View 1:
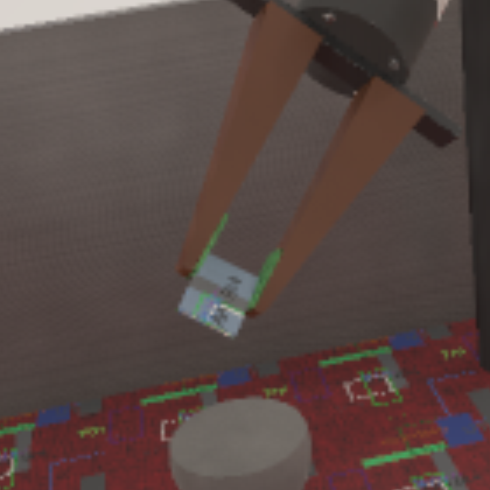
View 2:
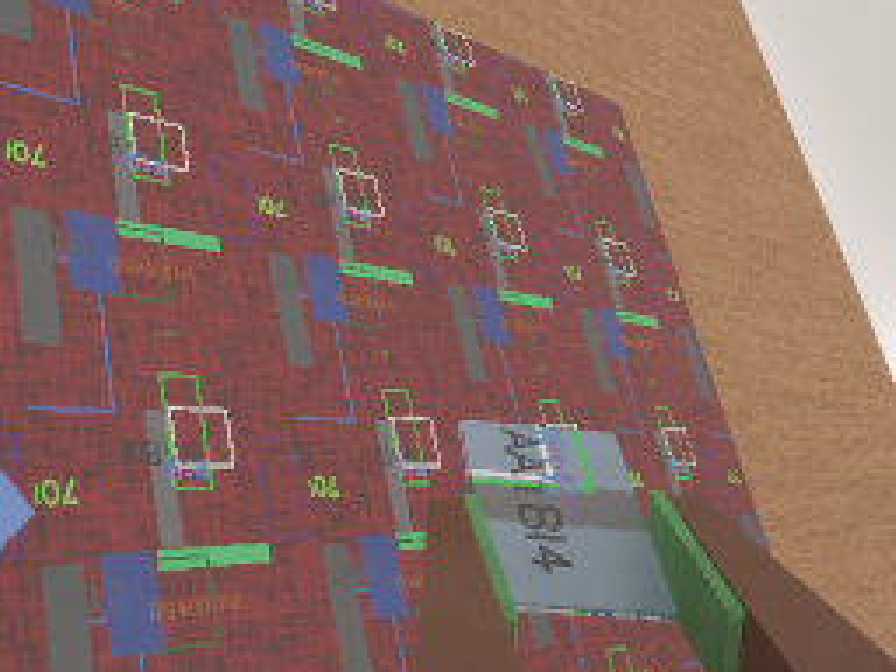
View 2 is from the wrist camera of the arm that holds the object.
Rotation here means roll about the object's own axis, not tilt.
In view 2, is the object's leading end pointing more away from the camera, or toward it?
away
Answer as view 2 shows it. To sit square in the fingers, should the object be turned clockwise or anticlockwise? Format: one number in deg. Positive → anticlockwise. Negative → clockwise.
8
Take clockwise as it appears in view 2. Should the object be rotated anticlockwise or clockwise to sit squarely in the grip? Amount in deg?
anticlockwise, 8°
